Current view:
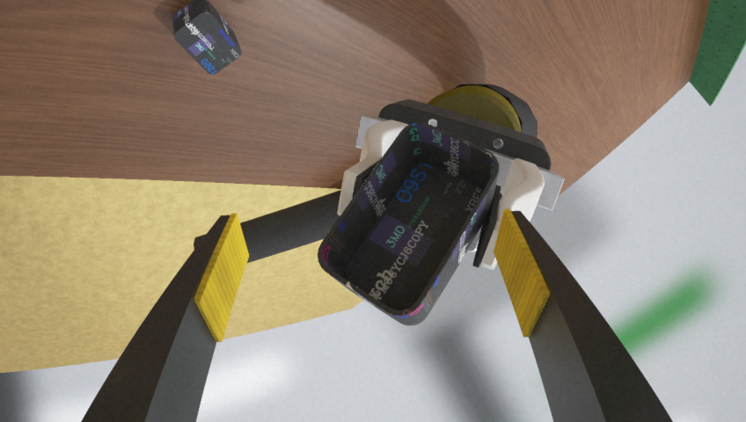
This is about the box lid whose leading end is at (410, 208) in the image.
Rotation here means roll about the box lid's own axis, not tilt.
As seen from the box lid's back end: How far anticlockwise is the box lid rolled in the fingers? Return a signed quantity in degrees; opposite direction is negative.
+11.3
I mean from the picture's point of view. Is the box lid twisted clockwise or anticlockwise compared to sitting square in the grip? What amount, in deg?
Clockwise, 11.3°
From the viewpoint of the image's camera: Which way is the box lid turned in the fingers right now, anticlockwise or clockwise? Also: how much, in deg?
Clockwise, 11.3°
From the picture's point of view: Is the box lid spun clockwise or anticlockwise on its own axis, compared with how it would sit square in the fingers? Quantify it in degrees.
Clockwise, 11.3°
